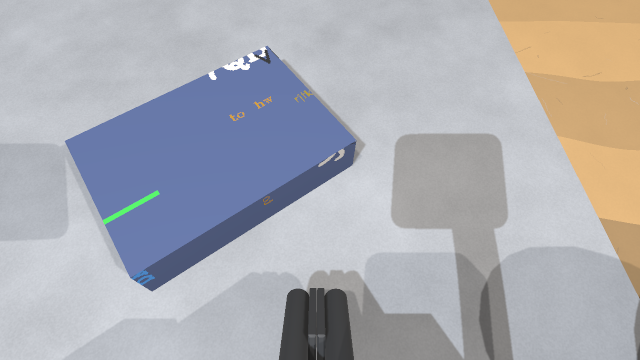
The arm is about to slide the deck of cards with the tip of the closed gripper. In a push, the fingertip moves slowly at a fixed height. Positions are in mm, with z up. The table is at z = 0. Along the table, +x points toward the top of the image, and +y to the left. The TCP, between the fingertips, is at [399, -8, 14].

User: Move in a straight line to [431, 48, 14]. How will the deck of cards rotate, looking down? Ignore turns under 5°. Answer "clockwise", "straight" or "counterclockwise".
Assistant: clockwise
